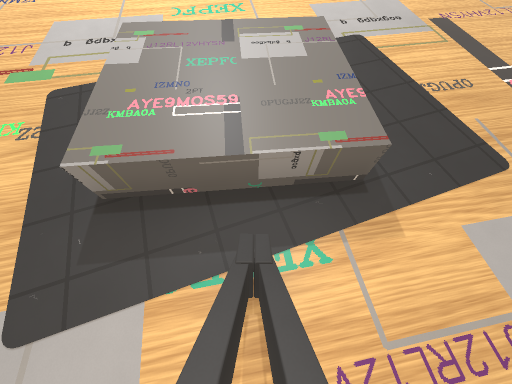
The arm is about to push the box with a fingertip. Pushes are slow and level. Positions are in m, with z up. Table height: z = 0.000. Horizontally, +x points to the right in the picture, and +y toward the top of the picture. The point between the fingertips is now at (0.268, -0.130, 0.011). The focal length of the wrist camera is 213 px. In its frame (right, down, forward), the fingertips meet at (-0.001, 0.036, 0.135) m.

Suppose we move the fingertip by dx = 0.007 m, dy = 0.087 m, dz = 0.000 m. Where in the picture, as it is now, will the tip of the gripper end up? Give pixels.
(262, 144)

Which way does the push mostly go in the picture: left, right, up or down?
up

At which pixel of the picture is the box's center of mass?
(230, 93)

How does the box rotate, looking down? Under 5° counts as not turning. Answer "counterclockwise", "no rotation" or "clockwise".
counterclockwise

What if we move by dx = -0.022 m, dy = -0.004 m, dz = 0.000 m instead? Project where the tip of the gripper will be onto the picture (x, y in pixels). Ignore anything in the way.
(219, 256)

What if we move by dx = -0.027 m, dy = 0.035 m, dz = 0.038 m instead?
(206, 168)
